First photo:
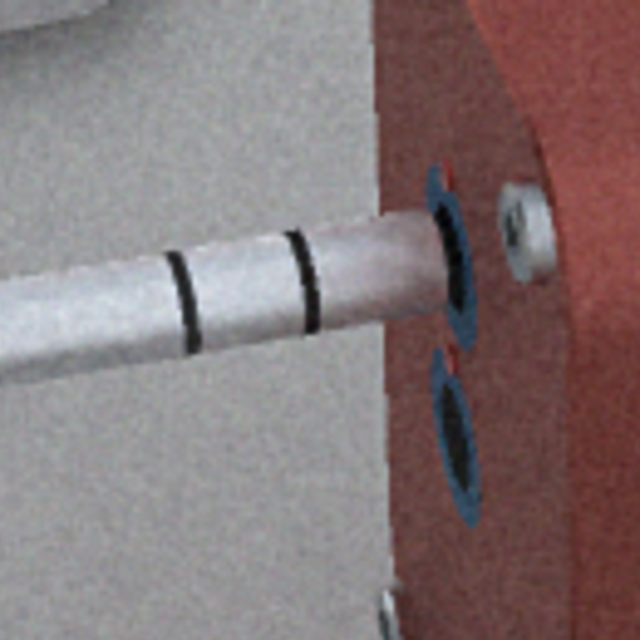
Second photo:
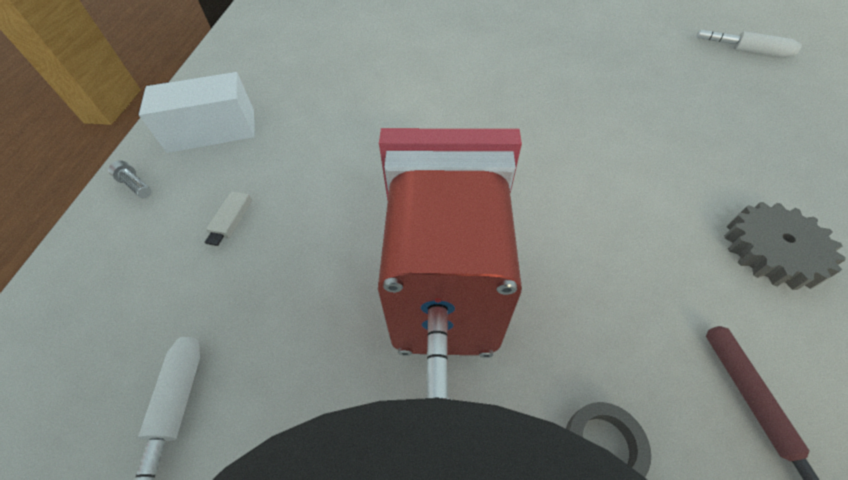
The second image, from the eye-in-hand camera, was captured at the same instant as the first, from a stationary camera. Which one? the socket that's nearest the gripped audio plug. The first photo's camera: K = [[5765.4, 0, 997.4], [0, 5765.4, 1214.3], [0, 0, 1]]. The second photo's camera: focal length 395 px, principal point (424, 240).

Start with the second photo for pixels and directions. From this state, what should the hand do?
It's lined up and straight, so guide it straight in.

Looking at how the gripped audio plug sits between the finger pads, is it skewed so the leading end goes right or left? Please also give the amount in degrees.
left, 1°

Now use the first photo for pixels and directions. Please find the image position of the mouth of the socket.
(452, 258)

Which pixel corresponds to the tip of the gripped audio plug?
(449, 257)

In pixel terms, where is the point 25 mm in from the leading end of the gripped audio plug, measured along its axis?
(50, 326)

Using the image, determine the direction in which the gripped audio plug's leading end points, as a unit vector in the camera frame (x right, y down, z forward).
[0.94, -0.21, 0.26]

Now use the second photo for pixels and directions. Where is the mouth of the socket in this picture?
(437, 308)

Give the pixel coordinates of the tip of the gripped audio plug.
(437, 308)

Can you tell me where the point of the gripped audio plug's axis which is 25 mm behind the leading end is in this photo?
(437, 385)

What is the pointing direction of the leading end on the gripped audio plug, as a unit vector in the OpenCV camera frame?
[0.03, -0.82, 0.58]

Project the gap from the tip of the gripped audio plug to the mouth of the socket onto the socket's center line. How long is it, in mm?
0.2 mm

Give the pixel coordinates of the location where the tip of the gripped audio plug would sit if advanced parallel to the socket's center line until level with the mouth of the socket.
(437, 308)

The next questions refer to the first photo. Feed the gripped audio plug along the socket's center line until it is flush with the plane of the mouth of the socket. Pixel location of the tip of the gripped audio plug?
(452, 256)
